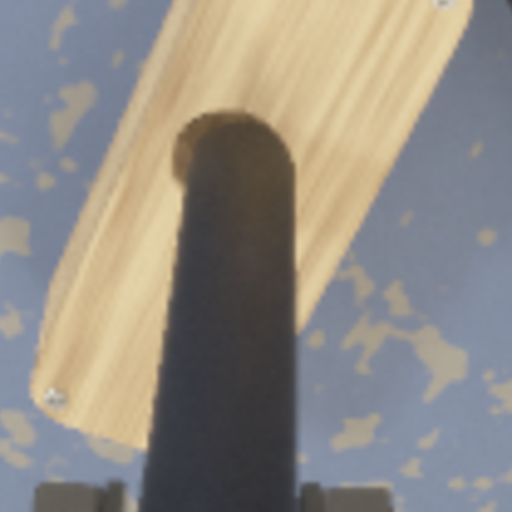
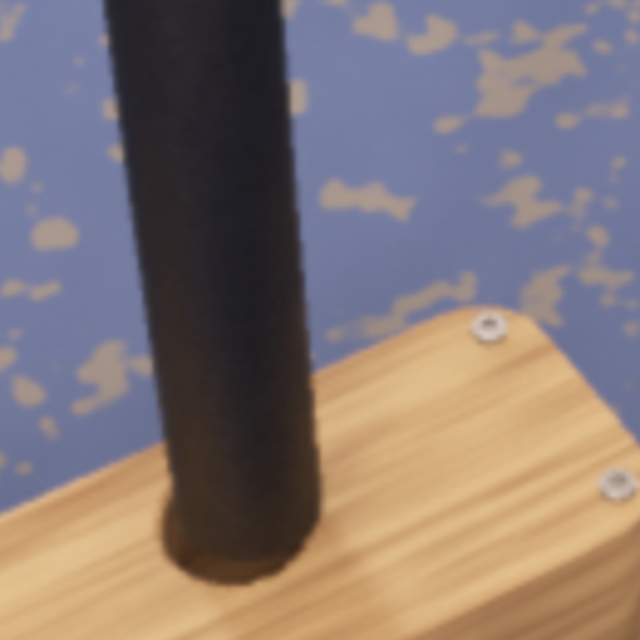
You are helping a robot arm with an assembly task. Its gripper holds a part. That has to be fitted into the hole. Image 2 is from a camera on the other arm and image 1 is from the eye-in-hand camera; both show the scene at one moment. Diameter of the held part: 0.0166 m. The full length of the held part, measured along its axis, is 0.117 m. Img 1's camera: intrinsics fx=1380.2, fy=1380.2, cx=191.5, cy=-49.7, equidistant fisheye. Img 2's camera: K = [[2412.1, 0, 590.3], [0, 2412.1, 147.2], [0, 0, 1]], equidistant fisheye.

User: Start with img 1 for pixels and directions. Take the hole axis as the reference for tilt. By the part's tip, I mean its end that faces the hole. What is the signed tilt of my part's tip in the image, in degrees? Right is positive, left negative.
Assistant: 2°
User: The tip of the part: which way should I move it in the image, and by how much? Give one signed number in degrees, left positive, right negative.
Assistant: 2°
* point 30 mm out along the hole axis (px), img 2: x=204, y=343
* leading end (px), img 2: x=248, y=504
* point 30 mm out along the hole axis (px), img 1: x=227, y=268
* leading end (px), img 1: x=241, y=170
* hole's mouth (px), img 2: x=234, y=519
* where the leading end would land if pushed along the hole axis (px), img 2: x=252, y=525
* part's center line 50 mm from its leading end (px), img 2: x=208, y=155
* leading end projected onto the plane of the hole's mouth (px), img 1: x=240, y=157
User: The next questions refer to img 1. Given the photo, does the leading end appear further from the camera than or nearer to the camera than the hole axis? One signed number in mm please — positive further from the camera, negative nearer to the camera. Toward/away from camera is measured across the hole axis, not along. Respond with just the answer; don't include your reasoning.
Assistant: -0.5
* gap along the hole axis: 3.9 mm
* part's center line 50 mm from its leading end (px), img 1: x=229, y=349
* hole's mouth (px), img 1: x=227, y=160
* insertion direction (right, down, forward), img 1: [0.02, -0.36, 0.93]
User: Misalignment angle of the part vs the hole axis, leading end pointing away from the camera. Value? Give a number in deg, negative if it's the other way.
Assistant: 4
